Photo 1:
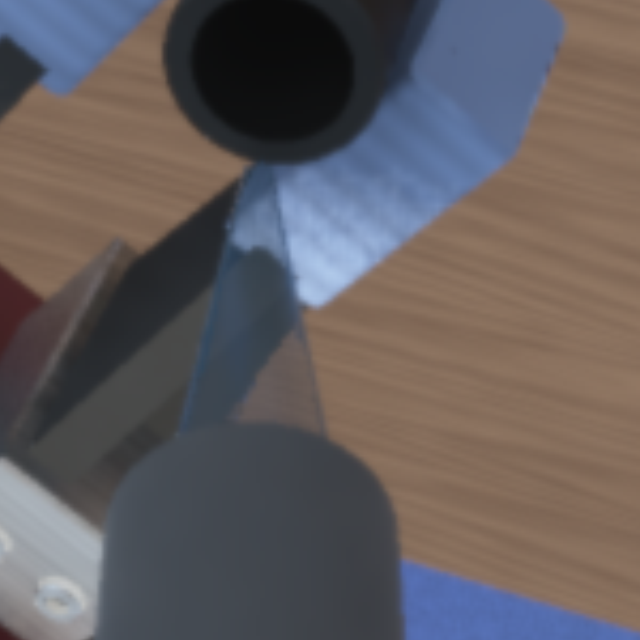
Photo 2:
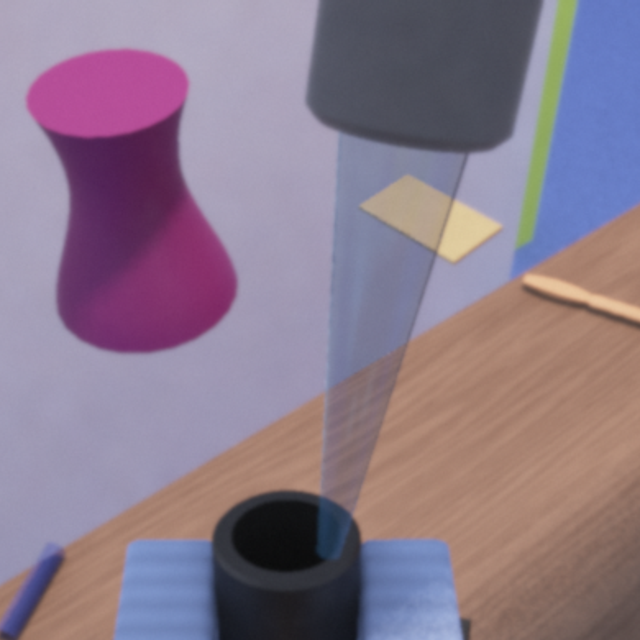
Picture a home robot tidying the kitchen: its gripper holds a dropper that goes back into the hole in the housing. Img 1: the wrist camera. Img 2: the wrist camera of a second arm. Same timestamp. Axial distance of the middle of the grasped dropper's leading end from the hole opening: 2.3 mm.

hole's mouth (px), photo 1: (272, 68)
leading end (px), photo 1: (257, 174)
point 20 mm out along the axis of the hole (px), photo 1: (205, 222)
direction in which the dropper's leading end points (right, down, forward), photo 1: [0.04, -0.61, 0.79]
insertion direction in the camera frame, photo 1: [0.23, -0.59, 0.77]
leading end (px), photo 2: (328, 553)
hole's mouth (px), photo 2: (286, 534)
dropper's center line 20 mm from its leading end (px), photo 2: (364, 354)
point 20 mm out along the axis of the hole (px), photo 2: (283, 357)
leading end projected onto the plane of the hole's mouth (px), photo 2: (328, 571)
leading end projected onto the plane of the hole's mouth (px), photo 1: (264, 158)
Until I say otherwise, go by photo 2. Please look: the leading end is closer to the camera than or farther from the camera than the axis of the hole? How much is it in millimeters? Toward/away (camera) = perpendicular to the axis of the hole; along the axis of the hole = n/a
5.3 mm closer
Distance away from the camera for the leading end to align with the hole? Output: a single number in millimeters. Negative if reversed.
+5.3
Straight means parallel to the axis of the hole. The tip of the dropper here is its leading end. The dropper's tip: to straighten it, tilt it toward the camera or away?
Away, by 7°.
